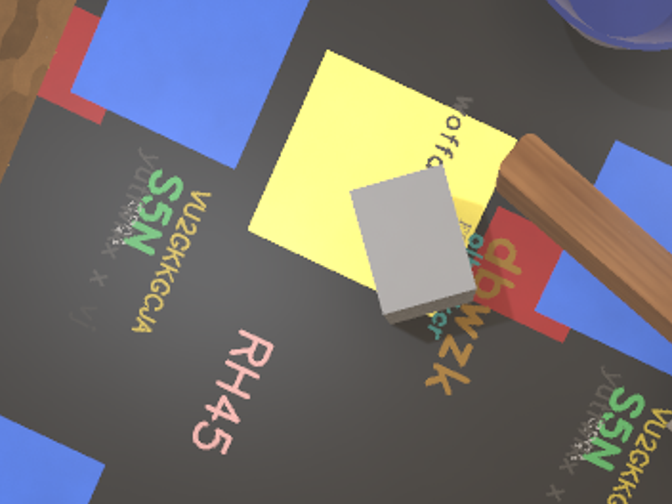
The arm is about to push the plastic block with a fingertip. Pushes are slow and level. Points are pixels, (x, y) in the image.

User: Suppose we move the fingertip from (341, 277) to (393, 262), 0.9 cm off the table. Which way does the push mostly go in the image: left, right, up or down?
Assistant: right

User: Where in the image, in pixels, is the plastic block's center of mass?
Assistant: (414, 250)

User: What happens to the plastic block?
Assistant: It slides along with almost no turn.
